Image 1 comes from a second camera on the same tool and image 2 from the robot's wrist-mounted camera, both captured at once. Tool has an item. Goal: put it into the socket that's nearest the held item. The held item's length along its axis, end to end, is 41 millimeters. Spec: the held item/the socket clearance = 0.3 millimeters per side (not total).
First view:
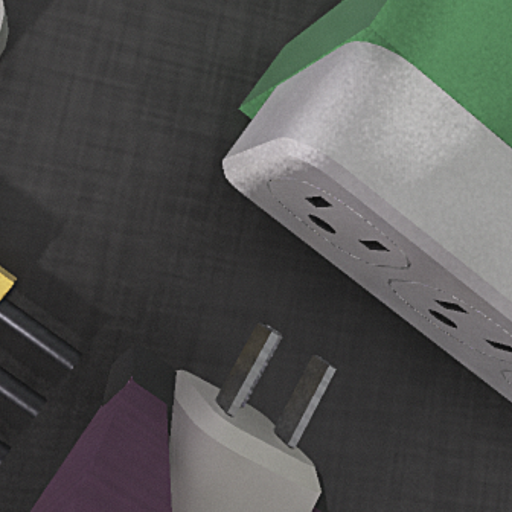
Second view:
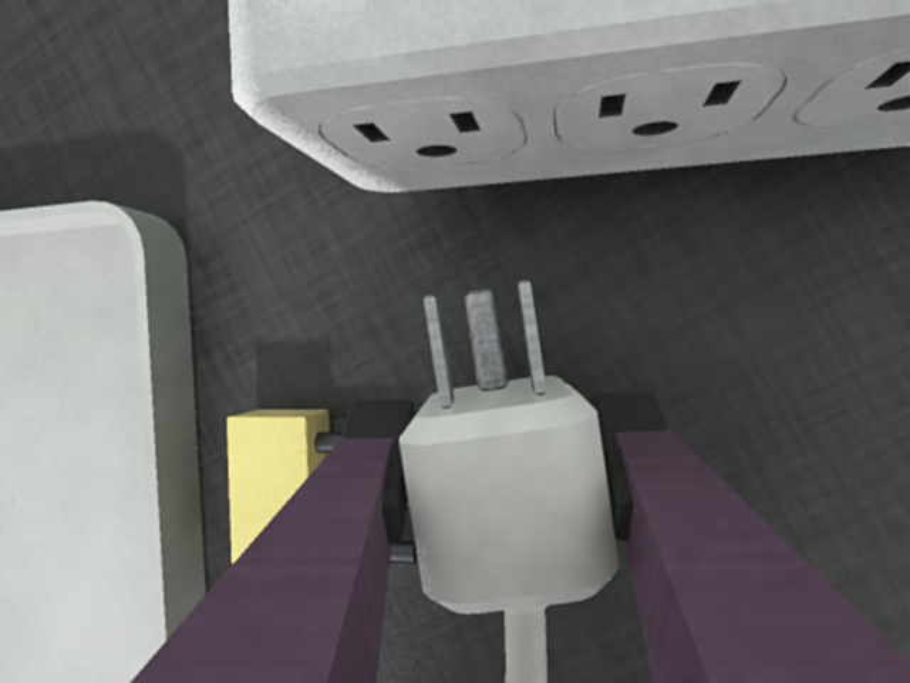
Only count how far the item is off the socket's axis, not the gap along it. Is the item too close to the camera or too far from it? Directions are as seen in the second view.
Too far
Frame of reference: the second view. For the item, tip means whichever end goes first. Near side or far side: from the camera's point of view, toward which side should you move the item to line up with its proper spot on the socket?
Near side
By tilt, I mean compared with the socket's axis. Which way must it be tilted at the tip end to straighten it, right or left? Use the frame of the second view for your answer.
right
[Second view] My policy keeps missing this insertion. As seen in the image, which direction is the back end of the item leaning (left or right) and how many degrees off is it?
Right, 6 degrees
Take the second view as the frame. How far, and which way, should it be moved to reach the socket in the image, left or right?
6 mm left
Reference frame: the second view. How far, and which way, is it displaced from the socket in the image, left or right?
6 mm right
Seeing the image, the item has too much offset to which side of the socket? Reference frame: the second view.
The right
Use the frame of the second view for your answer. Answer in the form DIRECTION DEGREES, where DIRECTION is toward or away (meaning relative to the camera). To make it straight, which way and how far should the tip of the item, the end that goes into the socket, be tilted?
away 2
